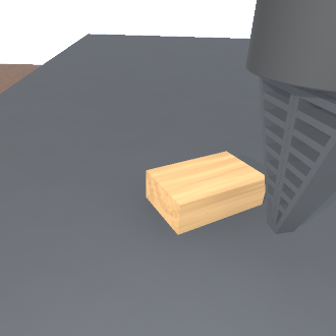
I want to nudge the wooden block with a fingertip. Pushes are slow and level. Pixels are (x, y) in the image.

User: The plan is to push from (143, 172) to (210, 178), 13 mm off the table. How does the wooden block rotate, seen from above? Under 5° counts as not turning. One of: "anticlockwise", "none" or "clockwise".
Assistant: clockwise
